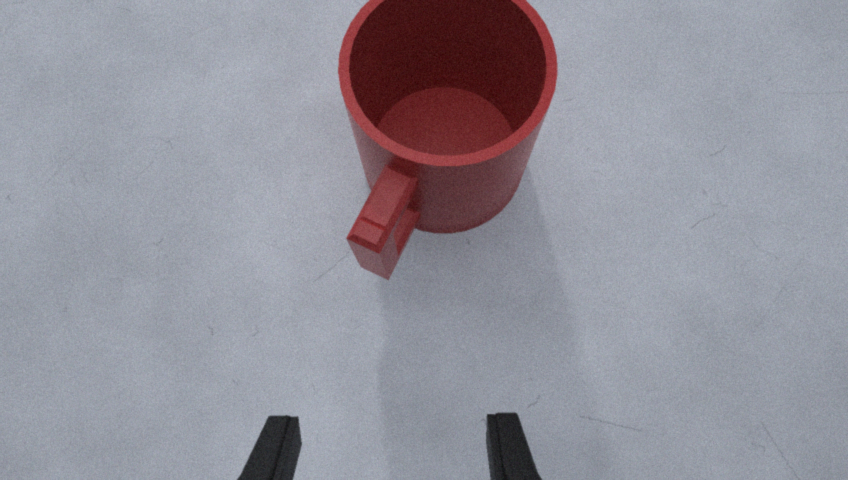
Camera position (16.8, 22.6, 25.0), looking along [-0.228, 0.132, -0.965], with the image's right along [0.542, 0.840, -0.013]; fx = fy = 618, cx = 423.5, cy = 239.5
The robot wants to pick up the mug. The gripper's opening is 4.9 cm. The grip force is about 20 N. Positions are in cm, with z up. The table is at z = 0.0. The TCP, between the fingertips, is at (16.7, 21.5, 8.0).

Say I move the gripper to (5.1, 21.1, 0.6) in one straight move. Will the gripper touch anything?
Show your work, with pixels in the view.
Path of the gripper's tip: (393, 428) to (250, 187)
Height above the table: 8.0 cm to 0.6 cm
After 7.0 cm, a finger hits the mug at (383, 264).
Answer: Yes.

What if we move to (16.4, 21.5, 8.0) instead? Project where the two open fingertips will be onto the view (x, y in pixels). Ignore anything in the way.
(295, 420) and (480, 418)
